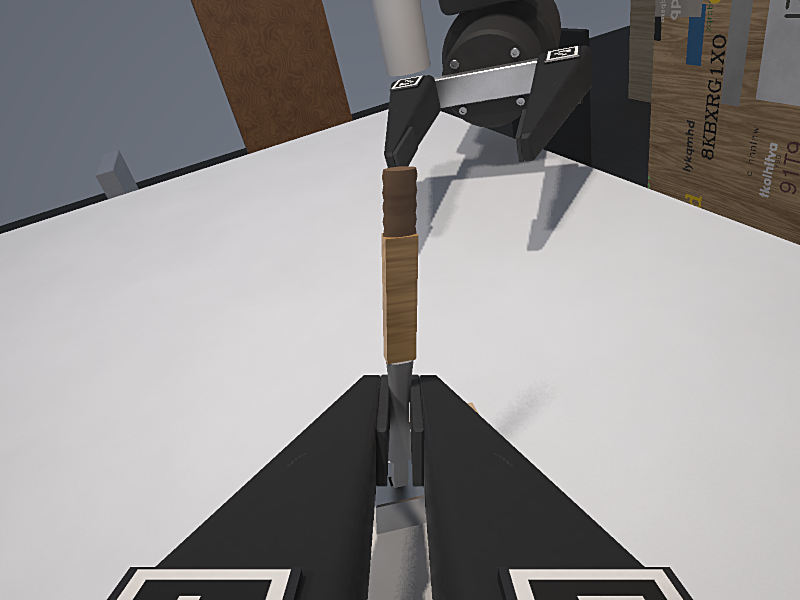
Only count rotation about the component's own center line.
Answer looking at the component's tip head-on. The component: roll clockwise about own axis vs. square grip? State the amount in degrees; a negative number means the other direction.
16
